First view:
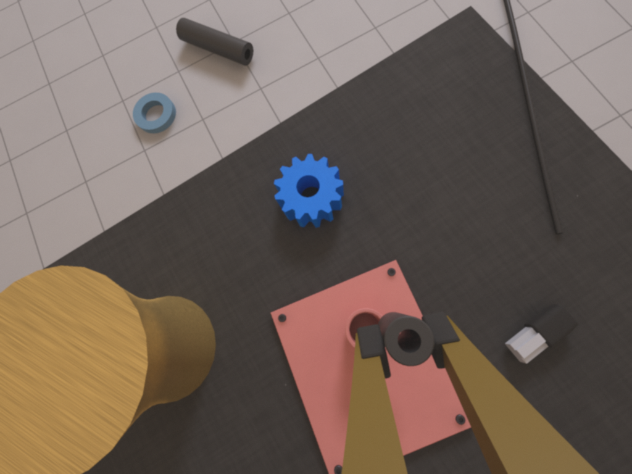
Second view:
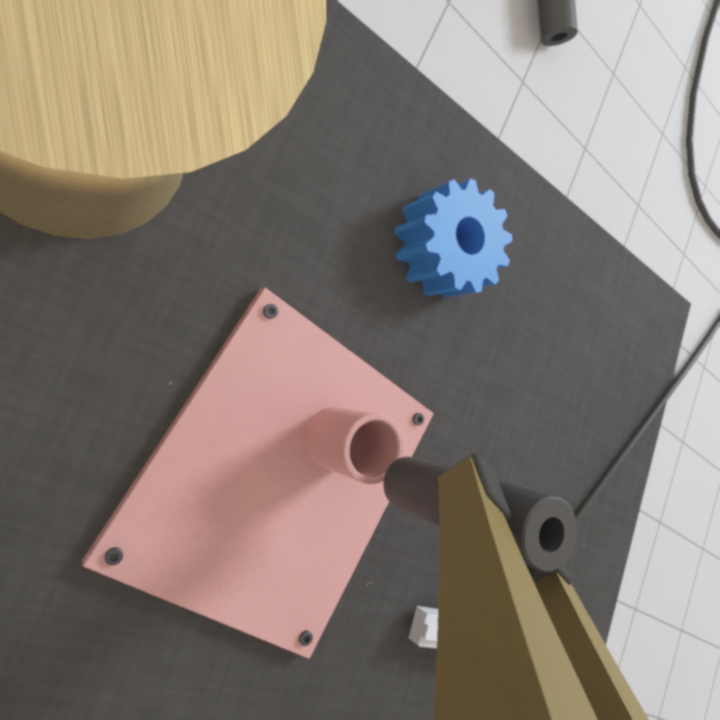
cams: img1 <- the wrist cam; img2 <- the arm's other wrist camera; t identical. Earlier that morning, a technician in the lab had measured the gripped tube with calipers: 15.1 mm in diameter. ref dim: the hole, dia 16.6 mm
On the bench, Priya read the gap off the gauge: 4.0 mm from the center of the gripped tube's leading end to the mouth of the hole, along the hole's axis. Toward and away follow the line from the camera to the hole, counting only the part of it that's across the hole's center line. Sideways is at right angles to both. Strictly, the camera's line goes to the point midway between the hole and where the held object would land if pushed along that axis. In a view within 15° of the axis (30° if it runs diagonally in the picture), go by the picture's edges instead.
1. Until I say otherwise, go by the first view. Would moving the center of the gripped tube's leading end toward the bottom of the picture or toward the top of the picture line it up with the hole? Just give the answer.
Down

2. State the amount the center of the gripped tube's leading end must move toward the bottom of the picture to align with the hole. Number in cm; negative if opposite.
+0.10

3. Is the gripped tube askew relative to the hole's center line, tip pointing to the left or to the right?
Right

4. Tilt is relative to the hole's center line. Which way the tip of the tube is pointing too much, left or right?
It points too much to the right.

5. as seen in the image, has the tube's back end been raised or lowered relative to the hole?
it's been lowered.

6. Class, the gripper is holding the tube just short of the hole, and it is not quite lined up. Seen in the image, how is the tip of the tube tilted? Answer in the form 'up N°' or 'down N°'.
up 1.7°
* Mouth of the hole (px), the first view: (366,330)
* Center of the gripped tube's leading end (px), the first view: (394,328)
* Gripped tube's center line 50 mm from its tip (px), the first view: (407,339)
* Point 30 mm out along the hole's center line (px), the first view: (370,333)
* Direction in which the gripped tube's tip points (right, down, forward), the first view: [0.14, 0.19, 0.97]
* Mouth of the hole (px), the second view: (375,449)
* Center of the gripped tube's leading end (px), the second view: (405,482)
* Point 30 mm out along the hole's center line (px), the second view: (438,467)
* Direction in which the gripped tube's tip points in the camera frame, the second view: [-0.45, 0.02, 0.89]
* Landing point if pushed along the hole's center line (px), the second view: (398,479)
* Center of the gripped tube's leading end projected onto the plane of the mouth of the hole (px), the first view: (393,328)

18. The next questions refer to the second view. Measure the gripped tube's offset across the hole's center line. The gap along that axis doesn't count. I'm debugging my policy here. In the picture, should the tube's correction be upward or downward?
Upward

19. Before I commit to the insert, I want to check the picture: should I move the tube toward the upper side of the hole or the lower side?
Move it toward the upper side in the picture.
